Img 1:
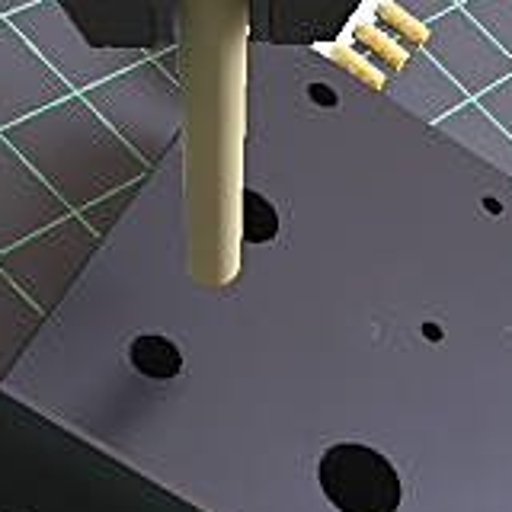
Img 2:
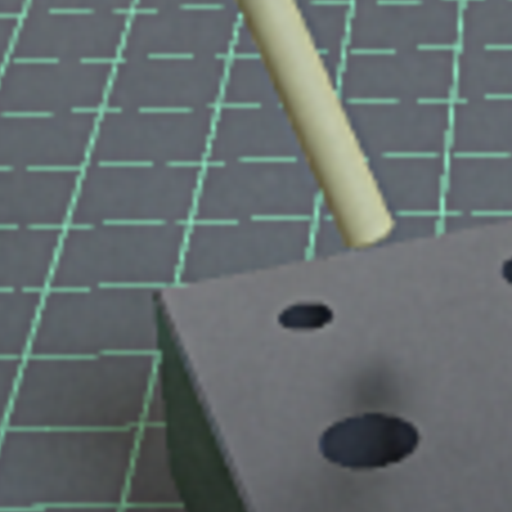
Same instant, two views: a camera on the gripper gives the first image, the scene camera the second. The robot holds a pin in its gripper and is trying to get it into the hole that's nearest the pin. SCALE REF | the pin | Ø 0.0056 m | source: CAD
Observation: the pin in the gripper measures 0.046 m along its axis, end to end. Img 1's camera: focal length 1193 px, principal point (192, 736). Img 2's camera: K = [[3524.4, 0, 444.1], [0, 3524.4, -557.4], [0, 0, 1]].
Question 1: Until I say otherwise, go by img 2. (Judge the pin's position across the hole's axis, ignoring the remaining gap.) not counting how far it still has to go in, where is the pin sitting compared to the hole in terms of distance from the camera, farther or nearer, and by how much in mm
farther, 0.9 mm
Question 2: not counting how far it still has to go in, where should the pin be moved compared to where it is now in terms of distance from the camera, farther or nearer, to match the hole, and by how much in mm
nearer, 0.9 mm
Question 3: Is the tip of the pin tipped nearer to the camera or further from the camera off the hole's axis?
nearer
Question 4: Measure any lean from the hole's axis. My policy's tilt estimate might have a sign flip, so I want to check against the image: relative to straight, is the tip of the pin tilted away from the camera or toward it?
The tip is tilted toward the camera.
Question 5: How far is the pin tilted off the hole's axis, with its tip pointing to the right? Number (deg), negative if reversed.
19.2
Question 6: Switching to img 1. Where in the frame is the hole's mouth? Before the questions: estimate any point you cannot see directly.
(155, 356)
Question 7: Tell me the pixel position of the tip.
(213, 266)
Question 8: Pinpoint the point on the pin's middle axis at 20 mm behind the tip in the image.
(212, 128)
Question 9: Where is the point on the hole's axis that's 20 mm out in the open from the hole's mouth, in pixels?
(217, 218)
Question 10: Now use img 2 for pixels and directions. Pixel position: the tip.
(370, 238)
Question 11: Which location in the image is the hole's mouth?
(305, 316)
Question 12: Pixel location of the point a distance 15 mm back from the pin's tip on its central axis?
(314, 111)
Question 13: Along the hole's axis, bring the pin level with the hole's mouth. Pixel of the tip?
(375, 306)
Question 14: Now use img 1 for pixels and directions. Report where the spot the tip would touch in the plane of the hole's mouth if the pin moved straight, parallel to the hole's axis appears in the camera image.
(189, 316)
